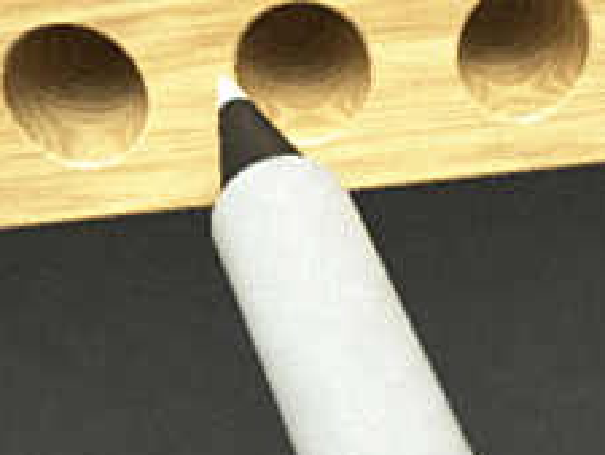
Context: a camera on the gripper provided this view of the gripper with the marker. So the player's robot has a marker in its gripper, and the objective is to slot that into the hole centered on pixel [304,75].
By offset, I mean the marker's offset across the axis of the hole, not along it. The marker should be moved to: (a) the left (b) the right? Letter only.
b
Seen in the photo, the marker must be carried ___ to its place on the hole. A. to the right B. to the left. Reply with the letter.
A
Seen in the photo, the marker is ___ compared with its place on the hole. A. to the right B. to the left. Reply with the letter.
B
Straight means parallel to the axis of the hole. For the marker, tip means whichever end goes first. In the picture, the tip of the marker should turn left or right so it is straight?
right
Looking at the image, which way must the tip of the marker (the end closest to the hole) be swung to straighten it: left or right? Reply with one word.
right
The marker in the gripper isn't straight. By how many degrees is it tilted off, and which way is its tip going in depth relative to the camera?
9°, tip toward the camera
